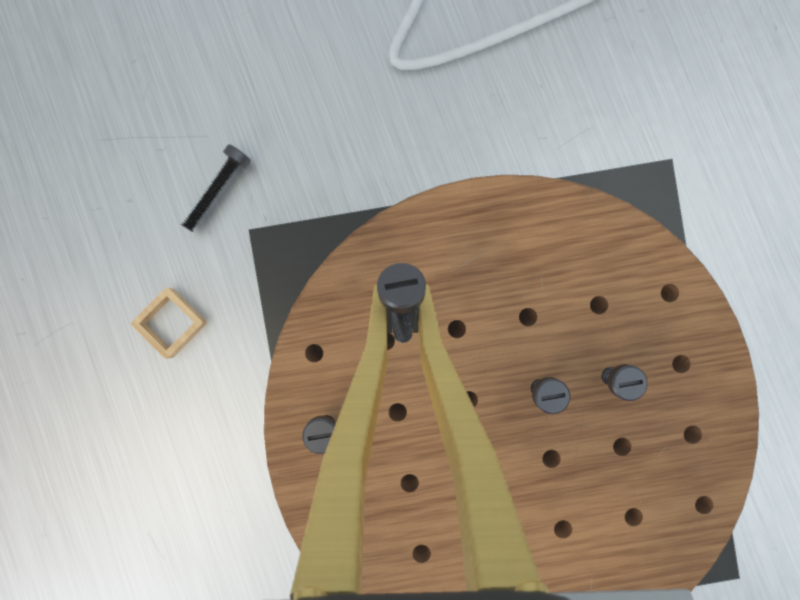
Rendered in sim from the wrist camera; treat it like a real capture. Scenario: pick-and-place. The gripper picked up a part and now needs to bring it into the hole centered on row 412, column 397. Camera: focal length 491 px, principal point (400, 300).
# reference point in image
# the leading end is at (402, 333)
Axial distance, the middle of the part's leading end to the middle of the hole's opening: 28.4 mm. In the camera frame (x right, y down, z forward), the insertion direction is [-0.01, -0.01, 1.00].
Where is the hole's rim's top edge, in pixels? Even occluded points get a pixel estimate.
(397, 403)

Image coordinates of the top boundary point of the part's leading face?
(403, 325)

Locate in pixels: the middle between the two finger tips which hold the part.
(401, 295)

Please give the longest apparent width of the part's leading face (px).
19 px

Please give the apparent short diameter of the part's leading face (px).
18 px

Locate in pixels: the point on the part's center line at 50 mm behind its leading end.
(401, 286)

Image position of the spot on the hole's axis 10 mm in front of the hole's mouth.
(397, 417)

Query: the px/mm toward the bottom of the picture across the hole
2.1

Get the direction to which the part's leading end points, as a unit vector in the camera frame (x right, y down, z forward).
[0.02, 0.36, 0.93]

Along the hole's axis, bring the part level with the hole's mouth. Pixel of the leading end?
(402, 329)

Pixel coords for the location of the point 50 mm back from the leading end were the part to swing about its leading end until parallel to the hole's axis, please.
(405, 347)

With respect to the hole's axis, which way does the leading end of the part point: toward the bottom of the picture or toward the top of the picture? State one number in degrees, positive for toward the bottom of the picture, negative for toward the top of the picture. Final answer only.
+22

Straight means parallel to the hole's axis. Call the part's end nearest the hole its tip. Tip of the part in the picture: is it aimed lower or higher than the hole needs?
lower

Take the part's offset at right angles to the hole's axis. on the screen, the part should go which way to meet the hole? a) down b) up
a

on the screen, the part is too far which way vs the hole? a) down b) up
b

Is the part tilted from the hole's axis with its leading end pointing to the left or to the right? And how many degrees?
right, 1°

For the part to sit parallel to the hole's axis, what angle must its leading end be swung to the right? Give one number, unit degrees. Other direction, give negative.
-1
